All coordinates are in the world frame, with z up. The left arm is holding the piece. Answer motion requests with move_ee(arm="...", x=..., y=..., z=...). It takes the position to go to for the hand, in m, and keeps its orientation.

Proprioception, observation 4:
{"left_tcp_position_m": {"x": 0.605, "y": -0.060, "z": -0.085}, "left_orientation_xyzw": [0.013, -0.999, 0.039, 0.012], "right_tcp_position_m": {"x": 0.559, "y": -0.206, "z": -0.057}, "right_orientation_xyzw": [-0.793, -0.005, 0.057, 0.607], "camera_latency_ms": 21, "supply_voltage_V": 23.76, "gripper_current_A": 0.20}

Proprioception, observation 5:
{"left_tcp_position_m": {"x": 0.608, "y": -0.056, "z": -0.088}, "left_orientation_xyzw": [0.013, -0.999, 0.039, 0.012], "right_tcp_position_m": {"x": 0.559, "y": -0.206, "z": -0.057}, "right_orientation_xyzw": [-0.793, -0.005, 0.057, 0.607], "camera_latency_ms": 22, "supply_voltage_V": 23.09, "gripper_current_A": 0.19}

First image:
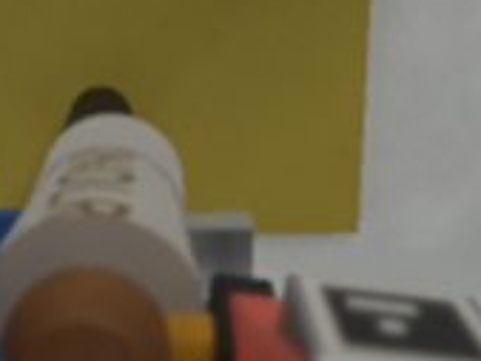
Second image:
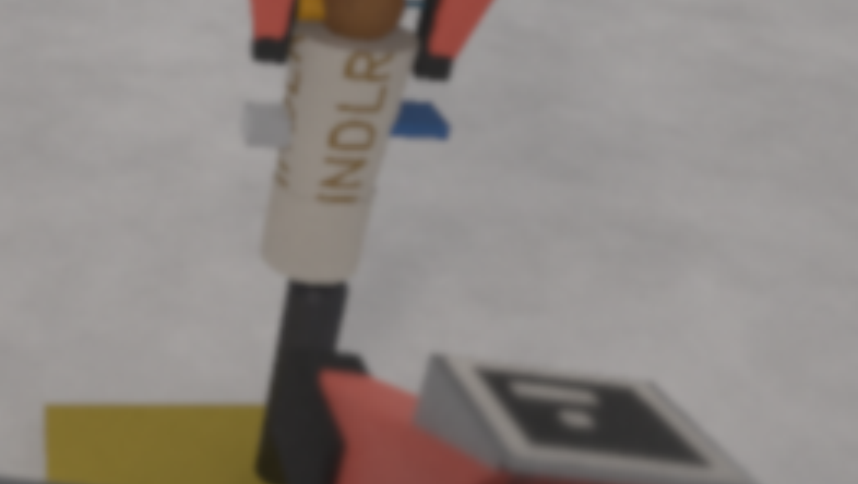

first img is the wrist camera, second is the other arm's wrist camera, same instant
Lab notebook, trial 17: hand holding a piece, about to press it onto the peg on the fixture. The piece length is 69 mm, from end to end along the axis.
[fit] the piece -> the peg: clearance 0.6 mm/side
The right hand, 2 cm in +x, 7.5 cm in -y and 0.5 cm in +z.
move_ee(arm="right", x=0.579, y=-0.281, z=-0.052)
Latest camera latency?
22 ms
